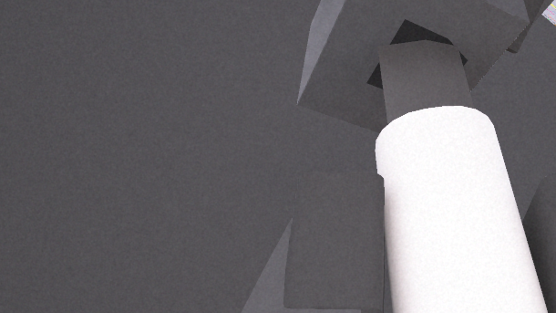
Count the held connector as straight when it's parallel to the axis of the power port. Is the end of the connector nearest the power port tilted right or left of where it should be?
left
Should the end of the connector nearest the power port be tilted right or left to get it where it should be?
right
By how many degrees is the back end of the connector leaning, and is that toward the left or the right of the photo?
6.0°, toward the right.
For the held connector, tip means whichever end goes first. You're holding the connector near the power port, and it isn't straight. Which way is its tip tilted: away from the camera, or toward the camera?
toward
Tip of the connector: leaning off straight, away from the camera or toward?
Toward
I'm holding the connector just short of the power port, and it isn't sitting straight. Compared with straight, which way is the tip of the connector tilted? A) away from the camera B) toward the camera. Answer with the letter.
B
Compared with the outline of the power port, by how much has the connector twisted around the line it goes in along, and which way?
Anticlockwise, 31.4°.
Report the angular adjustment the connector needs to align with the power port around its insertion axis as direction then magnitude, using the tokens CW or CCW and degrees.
CW 31.4
